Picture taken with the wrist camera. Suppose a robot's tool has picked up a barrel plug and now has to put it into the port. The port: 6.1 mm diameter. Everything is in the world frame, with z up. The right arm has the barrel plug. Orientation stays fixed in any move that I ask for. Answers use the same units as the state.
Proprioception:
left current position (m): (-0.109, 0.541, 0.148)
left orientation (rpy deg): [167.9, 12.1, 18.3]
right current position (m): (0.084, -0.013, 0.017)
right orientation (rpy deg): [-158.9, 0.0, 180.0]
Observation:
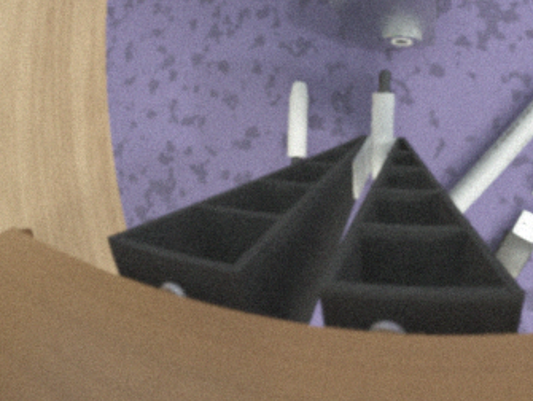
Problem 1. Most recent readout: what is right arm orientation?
[-158.9, 0.0, 180.0]
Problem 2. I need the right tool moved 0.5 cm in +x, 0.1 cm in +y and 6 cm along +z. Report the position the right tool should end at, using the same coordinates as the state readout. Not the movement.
(0.089, -0.012, 0.077)
